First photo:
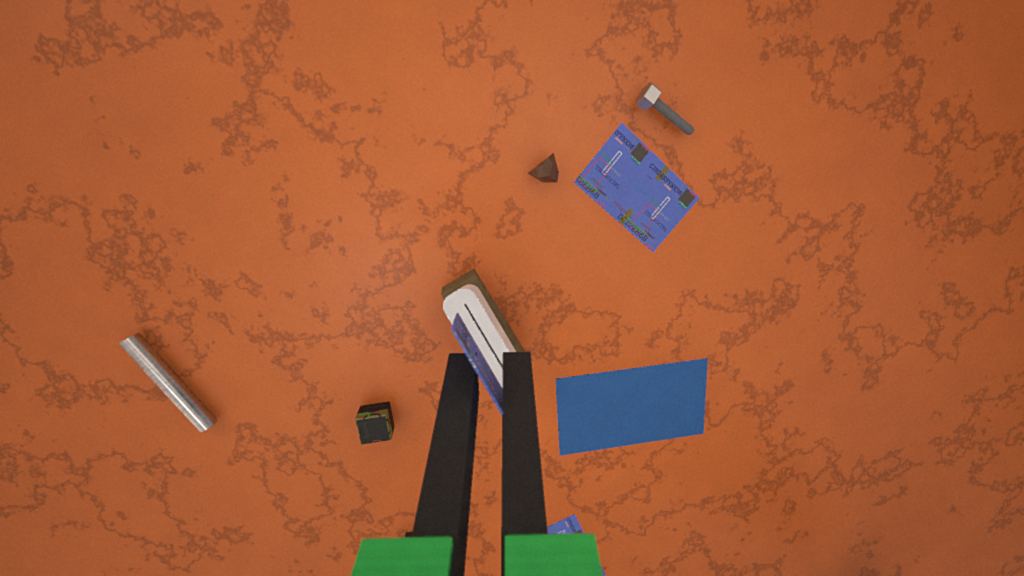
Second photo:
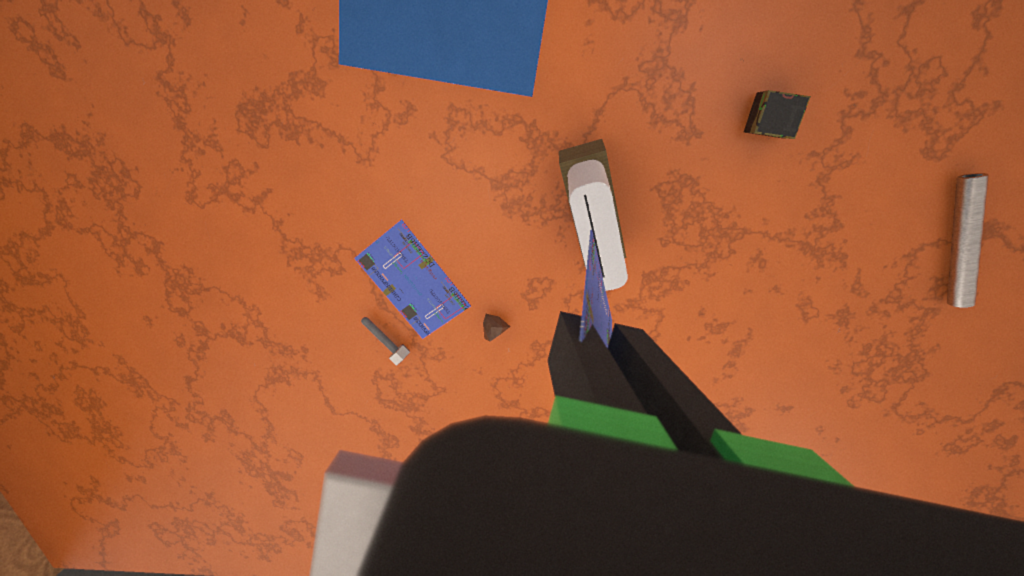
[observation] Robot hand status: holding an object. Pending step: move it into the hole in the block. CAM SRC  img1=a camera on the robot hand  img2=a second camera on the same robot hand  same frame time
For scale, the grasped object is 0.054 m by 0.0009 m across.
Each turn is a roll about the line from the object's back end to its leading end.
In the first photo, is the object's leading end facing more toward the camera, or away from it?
Away

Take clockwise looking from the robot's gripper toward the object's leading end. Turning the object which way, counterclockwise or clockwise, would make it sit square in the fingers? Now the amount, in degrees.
Clockwise, 29°

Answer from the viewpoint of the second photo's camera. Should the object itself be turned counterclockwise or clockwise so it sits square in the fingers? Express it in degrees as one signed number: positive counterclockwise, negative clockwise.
-29
